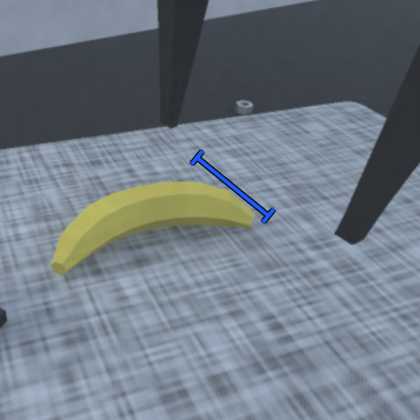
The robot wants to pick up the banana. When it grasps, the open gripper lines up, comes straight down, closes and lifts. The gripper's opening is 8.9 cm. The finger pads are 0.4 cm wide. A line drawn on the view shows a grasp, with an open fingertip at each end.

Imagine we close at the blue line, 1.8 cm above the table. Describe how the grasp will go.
The fingers miss it, and close on air.
